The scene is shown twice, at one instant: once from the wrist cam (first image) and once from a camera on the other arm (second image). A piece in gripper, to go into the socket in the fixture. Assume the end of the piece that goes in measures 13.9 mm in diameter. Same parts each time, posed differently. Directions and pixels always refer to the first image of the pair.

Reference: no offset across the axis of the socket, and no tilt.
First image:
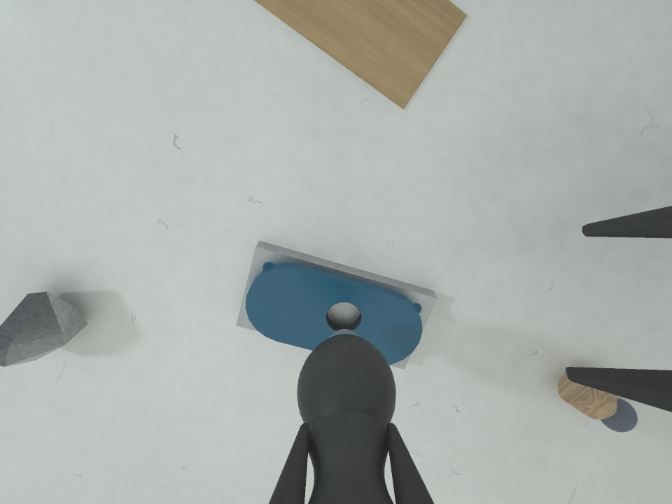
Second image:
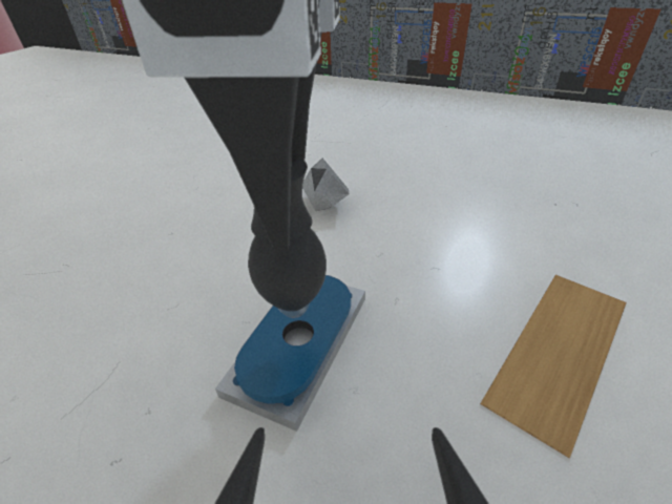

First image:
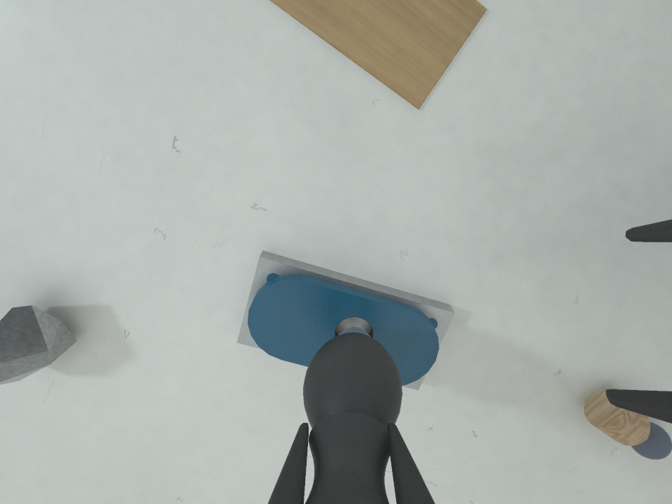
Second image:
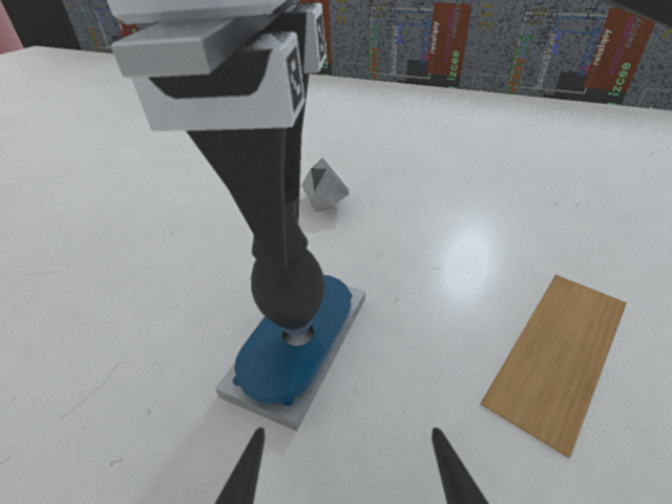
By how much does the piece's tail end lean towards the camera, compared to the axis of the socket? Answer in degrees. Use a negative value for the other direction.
-4
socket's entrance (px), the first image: (353, 333)
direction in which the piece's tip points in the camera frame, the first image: [0.07, -0.40, 0.91]
